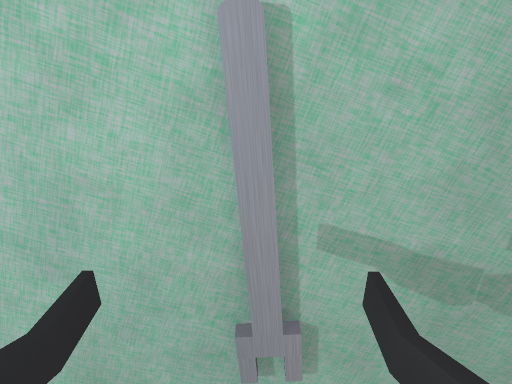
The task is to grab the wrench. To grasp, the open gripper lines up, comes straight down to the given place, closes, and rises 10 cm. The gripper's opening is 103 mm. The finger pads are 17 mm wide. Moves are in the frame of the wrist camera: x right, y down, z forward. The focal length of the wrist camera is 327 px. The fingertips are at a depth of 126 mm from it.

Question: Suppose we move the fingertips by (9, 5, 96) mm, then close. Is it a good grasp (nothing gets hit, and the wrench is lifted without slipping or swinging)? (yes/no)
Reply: yes
